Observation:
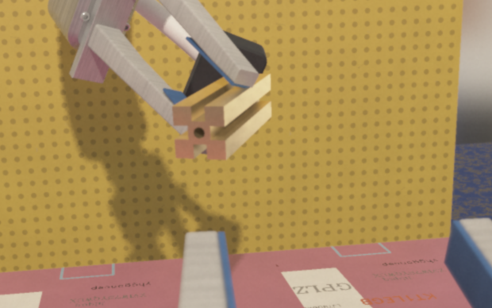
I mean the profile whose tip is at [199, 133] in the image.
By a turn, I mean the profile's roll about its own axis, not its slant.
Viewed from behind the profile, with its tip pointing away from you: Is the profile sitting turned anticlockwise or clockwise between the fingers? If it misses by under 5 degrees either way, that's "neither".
Clockwise
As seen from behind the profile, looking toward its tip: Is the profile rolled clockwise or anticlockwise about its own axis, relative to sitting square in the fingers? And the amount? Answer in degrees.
Clockwise, 29 degrees
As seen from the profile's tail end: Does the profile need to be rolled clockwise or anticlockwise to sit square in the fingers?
Anticlockwise
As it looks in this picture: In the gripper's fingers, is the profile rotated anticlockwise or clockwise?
Anticlockwise
